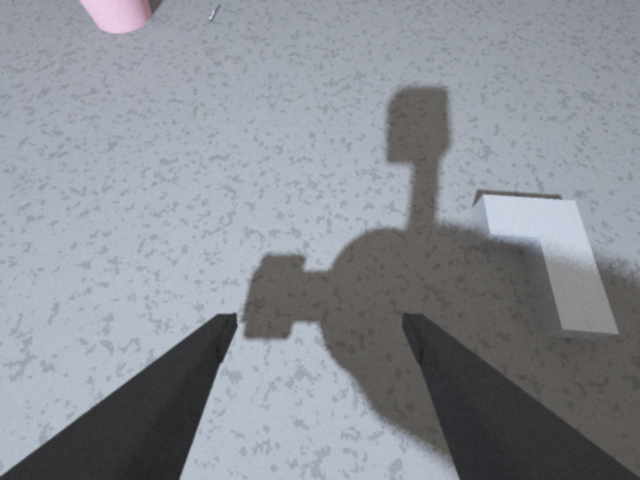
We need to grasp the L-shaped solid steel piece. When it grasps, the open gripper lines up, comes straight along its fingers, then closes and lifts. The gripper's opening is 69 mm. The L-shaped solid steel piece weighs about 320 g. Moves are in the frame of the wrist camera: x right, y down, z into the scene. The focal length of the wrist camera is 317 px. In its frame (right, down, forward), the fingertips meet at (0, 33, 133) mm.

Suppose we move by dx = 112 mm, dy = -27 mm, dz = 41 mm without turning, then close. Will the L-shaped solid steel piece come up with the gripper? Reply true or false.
true

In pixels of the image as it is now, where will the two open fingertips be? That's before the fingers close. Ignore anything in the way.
(460, 251) and (585, 251)

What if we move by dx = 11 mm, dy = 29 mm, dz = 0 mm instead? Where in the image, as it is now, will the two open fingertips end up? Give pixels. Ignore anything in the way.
(264, 389) and (428, 389)

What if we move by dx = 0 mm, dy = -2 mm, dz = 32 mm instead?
(253, 301) and (386, 301)
